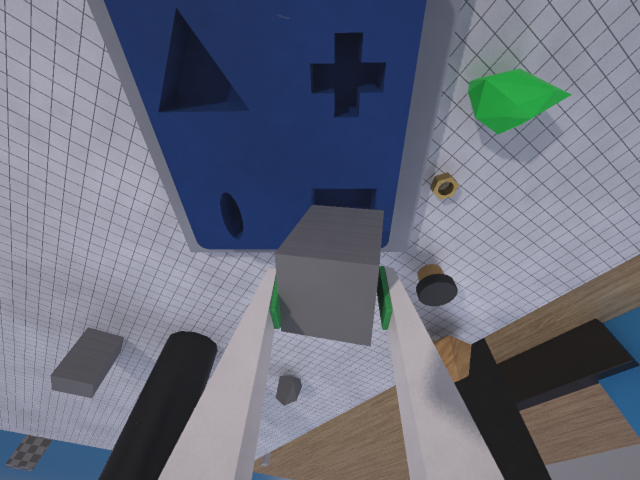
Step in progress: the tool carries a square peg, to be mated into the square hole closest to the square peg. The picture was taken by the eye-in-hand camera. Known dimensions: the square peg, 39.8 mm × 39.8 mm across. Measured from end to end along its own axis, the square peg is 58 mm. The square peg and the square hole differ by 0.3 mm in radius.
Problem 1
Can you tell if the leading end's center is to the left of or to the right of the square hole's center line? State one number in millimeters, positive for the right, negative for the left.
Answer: 0.4

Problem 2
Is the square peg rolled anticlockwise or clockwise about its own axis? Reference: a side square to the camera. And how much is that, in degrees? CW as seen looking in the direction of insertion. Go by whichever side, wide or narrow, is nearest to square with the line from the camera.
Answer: anticlockwise, 14°

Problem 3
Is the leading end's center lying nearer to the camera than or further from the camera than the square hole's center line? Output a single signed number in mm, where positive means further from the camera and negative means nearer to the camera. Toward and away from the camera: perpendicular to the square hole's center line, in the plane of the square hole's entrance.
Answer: -3.3

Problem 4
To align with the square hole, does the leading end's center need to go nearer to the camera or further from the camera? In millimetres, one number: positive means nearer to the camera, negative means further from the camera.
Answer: -3.3
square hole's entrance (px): x=343, y=216
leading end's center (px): x=345, y=240
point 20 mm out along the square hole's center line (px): x=344, y=234
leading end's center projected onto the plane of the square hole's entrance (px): x=343, y=212
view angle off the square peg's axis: 27°

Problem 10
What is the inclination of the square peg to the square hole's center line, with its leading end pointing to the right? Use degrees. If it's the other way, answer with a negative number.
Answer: 10

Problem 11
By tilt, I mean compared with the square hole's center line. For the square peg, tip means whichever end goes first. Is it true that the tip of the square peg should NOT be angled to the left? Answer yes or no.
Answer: no

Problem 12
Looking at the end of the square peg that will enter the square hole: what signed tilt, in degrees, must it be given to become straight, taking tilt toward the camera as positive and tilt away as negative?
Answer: 13°

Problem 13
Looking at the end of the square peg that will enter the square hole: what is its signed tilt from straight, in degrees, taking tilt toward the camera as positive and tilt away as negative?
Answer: -13°
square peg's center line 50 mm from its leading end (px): x=328, y=290
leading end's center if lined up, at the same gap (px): x=345, y=244
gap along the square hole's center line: 29.3 mm
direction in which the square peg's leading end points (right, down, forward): [0.21, -0.44, 0.87]
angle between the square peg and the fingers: 19°
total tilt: 16°
